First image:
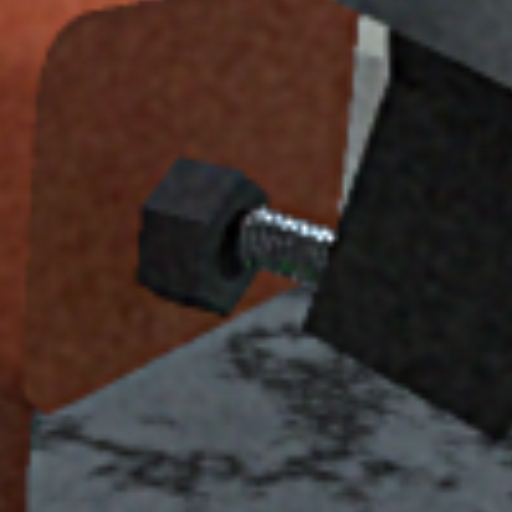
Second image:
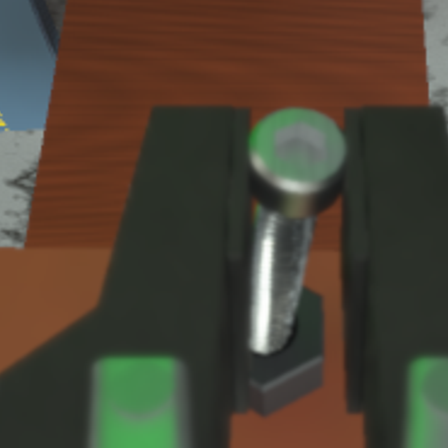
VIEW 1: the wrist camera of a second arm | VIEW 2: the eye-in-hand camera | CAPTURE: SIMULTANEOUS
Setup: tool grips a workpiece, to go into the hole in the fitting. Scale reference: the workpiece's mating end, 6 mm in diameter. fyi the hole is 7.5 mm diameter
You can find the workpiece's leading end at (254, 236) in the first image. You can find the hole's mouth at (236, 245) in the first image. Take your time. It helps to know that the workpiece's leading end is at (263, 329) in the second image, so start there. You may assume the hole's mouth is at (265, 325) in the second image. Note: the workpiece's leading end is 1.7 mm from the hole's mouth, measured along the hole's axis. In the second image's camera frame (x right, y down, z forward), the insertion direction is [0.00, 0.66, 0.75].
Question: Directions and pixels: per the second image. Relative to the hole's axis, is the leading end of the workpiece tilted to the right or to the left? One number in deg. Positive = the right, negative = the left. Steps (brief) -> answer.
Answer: Leading end at (263, 329)
30 mm back along its center line: (294, 176)
If it were straight, that would be at (257, 181)
The difference has a component of 37.2 px to the right
At about 10.73 px/mm, that's 37.2 / 10.73 = 3.5 mm
Its rear end leans asin(3.5 / 30) = 7° that way, so its leading end points to the left
Answer: -7

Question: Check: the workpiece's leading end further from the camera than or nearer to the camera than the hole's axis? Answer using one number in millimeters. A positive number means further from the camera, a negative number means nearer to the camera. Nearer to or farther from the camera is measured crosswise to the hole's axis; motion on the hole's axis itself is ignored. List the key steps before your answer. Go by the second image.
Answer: The second image: leading end at (263, 329), hole at (265, 325)
The first image: leading end at (254, 236), hole at (236, 245)
Let g be the gap along the axis, d the offset away from the second image's camera, and s the offset to the right in the second image
s ≈ -0.2 mm
In the second image it looks -0.4 mm out along the axis: 0.44 g + 0.9 d = -0.4
In the first image it looks 1.4 mm out along the axis: 0.9 g + 0.17 d - 0.4 s = 1.4
Solving: g = 1.7 mm, d = -1.3 mm
Answer: -1.3

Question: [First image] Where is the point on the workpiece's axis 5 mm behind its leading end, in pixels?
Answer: (296, 249)

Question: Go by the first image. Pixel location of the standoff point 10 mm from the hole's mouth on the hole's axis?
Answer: (328, 268)

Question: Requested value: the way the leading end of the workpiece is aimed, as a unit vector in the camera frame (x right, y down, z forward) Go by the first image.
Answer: [-0.77, -0.25, 0.59]

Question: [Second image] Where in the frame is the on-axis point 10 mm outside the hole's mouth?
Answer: (263, 281)

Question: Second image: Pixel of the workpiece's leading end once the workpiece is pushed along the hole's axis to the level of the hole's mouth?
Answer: (263, 336)

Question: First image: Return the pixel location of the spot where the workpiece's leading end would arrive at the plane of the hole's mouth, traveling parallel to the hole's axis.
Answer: (238, 232)

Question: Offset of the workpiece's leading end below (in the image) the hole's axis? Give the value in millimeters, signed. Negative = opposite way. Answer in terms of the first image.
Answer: -1.3

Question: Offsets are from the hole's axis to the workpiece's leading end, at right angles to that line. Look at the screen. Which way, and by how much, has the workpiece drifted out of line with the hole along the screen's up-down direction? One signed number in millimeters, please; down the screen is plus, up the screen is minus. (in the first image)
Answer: -1.3 mm
